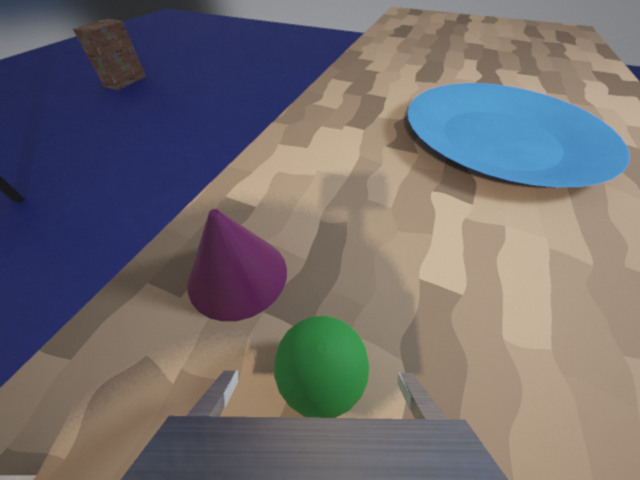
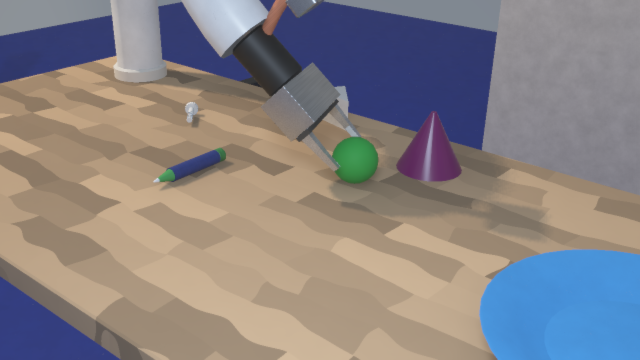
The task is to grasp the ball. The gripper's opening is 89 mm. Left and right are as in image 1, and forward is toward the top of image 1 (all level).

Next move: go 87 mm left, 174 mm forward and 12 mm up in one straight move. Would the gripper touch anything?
Yes
